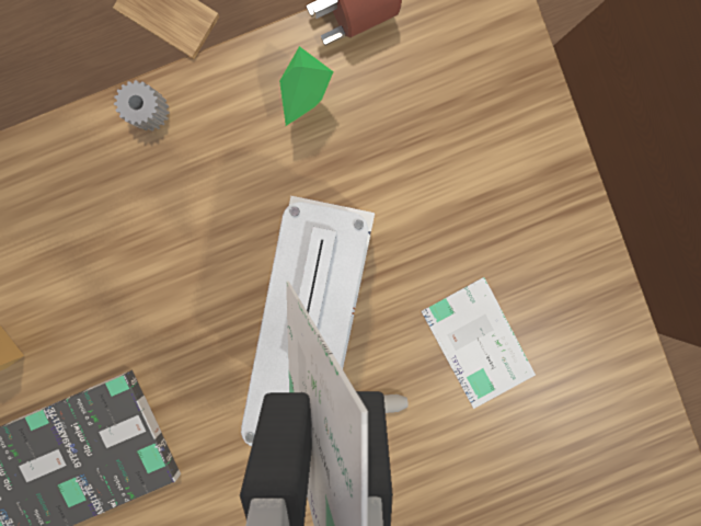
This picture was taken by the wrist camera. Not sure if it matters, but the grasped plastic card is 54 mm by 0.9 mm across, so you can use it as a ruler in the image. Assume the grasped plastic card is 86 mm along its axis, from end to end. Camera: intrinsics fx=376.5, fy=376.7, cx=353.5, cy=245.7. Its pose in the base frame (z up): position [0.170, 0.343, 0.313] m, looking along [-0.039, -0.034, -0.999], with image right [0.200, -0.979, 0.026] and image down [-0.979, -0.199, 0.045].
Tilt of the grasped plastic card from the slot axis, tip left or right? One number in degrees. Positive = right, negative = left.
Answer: -16

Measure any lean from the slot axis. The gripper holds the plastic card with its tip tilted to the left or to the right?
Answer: The tip is tilted to the left.

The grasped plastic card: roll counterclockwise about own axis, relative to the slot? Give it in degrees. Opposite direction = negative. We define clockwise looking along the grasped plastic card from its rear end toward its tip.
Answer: 13

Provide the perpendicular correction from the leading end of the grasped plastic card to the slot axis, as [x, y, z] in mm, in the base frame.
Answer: [14.2, -1.4, 0.0]

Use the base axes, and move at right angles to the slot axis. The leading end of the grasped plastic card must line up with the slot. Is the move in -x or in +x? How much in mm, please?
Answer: +x, 14.2 mm

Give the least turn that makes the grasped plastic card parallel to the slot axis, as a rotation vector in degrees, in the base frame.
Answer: [-16, 2, 0]

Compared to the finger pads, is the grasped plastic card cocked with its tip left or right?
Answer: Left

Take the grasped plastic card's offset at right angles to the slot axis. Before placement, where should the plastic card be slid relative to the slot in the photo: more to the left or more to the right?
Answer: It should be slid more to the right.

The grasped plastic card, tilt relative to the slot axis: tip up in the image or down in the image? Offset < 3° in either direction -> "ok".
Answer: Up

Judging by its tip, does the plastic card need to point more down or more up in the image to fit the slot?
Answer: down

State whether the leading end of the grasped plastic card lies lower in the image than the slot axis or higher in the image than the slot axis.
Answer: Lower

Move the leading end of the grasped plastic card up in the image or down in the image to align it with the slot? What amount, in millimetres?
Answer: Up, 13.6 mm

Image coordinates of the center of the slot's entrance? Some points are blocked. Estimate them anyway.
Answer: (311,295)

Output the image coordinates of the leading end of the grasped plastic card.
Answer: (289,353)

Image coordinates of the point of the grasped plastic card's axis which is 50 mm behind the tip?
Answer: (316,436)

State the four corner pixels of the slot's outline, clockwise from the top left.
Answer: (320,241), (323,241), (301,348), (299,348)

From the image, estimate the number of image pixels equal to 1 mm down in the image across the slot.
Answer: 2.1

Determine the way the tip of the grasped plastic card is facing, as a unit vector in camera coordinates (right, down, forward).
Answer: [-0.29, -0.13, 0.95]

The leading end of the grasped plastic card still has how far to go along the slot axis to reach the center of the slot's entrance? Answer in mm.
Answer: Unclear when looking along the axis: probably 40 to 59 mm. A side view would settle it.

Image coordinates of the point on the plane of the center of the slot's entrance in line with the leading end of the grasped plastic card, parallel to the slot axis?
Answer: (302,323)

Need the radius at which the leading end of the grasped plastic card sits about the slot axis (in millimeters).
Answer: 14.3 mm
